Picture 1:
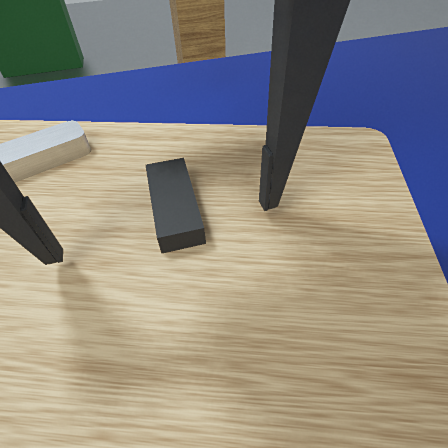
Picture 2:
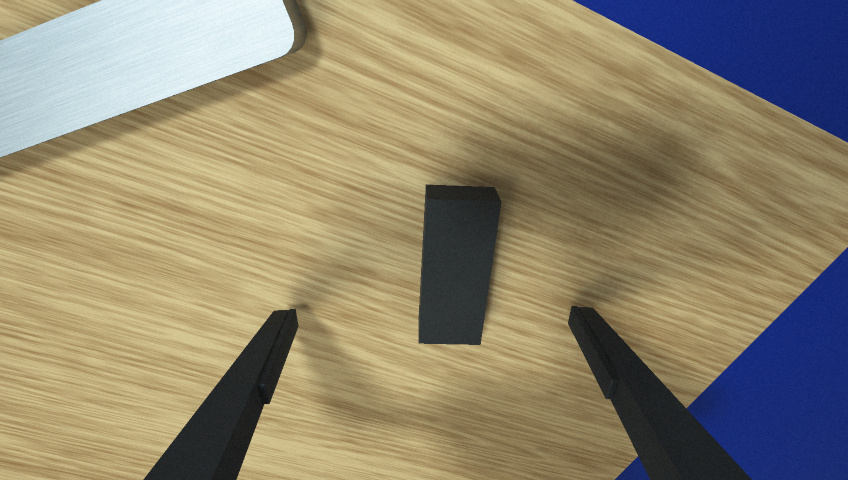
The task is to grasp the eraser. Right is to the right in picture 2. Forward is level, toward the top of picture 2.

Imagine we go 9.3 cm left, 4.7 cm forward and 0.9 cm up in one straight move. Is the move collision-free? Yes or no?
No
